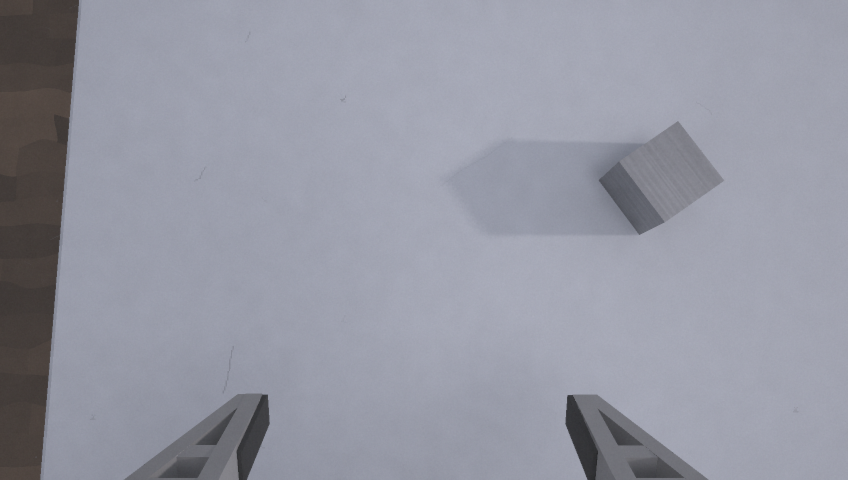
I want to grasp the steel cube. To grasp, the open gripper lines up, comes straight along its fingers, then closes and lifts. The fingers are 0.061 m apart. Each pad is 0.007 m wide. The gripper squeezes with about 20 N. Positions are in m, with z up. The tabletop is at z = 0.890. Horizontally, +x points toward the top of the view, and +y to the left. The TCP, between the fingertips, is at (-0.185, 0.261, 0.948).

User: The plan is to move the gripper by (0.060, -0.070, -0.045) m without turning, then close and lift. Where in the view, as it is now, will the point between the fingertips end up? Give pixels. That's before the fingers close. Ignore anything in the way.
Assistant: (659, 180)

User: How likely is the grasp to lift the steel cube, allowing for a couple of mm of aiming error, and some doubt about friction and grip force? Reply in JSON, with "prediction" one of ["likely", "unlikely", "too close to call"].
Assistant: {"prediction": "likely"}
